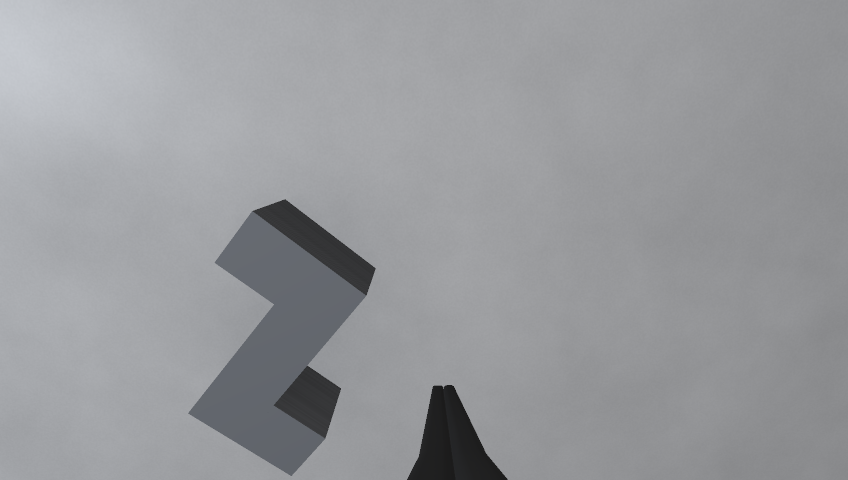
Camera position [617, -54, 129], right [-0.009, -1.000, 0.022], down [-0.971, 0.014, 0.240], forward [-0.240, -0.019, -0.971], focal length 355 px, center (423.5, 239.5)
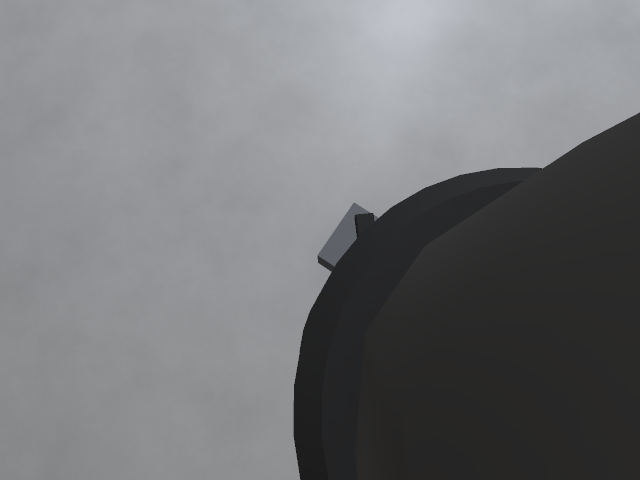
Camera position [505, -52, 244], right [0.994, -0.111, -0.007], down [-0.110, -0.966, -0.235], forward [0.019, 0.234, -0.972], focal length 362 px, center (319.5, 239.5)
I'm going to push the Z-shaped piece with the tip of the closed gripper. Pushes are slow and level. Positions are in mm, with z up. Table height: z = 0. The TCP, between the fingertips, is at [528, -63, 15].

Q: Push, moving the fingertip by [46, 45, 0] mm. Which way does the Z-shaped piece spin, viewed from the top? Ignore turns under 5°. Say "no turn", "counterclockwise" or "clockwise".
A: counterclockwise

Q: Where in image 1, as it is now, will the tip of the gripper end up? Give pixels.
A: [310, 284]

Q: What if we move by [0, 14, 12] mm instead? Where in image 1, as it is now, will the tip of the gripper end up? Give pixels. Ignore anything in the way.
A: [404, 423]

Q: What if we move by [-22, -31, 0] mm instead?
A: [523, 446]
